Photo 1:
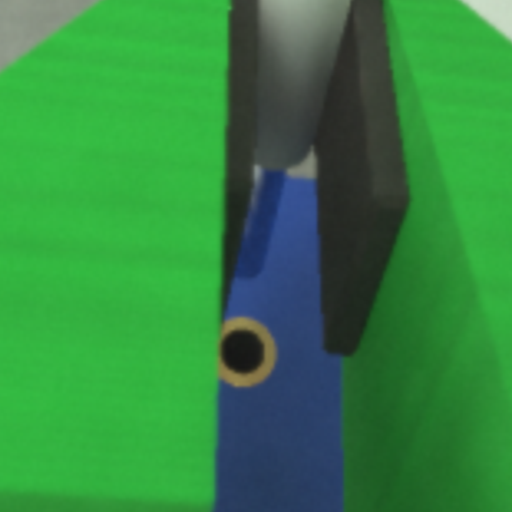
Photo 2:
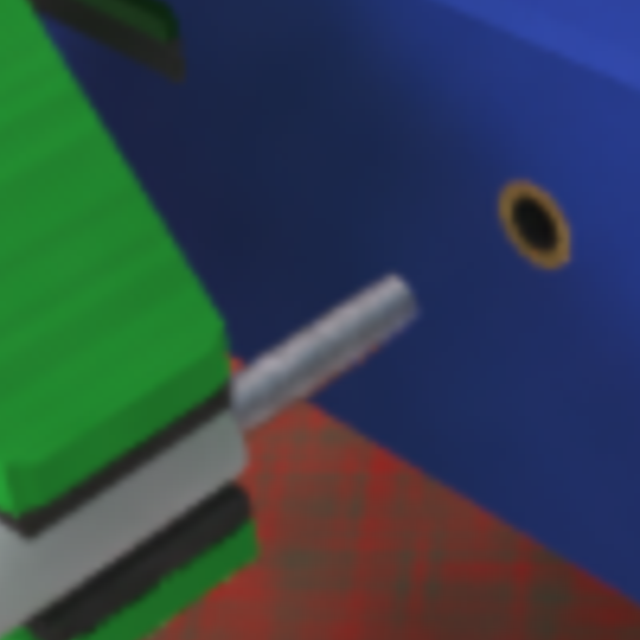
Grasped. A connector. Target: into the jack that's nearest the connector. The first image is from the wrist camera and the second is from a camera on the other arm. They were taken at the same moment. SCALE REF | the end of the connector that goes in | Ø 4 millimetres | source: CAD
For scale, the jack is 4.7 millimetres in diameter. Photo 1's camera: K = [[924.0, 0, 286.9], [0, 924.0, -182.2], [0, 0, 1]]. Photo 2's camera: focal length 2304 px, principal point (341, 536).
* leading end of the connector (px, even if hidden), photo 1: (243, 263)
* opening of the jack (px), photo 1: (242, 351)
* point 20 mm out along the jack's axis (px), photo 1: (272, 228)
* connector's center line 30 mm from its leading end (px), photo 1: (295, 31)
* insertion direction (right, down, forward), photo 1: [-0.16, 0.85, 0.50]
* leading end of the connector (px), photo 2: (404, 296)
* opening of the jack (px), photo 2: (535, 224)
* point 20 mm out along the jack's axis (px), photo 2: (335, 359)
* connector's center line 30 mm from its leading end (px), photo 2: (66, 522)
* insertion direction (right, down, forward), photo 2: [0.72, -0.52, 0.46]
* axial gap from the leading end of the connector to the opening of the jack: 13.6 mm
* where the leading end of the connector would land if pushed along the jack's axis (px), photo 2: (539, 206)
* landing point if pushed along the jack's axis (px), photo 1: (224, 344)
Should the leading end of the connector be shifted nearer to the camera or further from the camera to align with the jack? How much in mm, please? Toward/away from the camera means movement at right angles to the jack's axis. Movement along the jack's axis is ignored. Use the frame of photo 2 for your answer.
further, 1.7 mm
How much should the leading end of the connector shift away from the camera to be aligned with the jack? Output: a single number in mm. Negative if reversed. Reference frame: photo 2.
1.7
